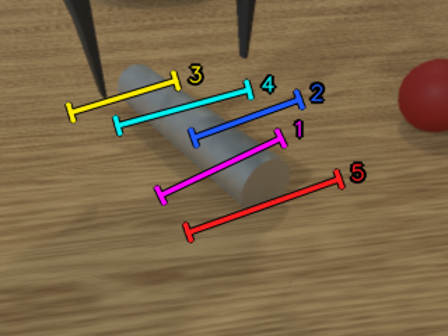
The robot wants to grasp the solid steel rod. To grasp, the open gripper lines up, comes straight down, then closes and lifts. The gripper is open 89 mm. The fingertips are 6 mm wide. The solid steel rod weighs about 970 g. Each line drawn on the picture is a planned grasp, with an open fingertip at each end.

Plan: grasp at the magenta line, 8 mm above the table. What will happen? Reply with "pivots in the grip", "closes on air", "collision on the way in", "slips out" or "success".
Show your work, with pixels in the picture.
Open fingertips: (160, 195) and (280, 138)
Way in: clear.
The fingers overlap it by 24 mm from their tips.
Width at the pads: 32 mm
Once gripped, the pads press on it head-on.
Weight: about 970 g
Center of mass: (189, 125), 40 mm horizontally from the middle of where it's gripped
That's more twist than the pads can resist.
Answer: pivots in the grip
